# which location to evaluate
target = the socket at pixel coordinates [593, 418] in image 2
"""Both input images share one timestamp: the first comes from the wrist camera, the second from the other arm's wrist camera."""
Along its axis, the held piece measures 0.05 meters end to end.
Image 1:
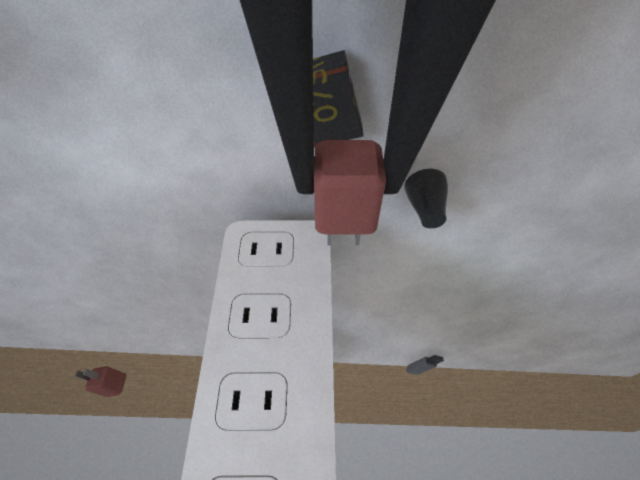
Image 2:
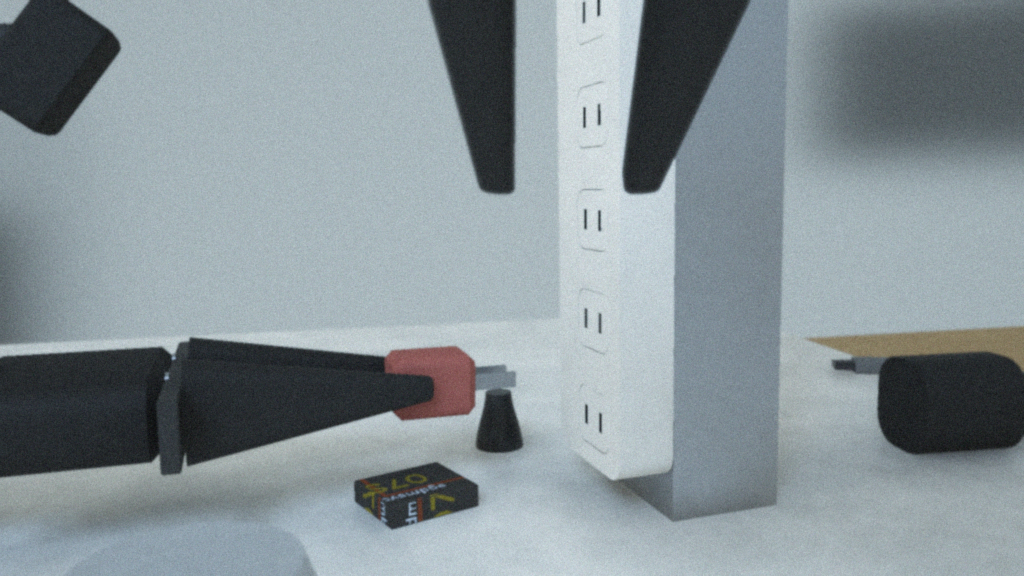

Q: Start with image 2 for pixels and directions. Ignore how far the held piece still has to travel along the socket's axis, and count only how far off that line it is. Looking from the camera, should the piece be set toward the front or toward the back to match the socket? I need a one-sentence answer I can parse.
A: It should be set toward the front.
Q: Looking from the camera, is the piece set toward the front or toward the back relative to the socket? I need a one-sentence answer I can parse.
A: It is set toward the back.
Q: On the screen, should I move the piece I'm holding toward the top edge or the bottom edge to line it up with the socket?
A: bottom
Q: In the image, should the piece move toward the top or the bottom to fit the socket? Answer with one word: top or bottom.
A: bottom
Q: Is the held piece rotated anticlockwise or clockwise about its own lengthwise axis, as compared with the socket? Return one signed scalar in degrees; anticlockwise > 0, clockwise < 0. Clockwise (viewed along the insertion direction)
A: 0
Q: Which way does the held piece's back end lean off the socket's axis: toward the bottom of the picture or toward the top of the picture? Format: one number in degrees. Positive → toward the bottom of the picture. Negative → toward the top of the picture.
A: -1
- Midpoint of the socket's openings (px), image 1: [266, 248]
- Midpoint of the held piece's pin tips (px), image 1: [343, 240]
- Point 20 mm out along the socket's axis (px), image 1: [261, 223]
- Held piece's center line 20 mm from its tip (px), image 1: [345, 212]
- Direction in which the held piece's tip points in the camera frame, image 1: [0.00, 0.59, 0.81]
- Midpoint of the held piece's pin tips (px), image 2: [510, 375]
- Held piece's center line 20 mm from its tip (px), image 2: [463, 379]
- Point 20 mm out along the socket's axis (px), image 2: [543, 424]
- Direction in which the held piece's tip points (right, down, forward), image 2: [0.95, -0.04, 0.31]
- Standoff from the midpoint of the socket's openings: 20.0 mm
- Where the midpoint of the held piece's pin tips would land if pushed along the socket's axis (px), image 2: [556, 371]
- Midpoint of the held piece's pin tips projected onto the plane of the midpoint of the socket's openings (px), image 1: [341, 264]
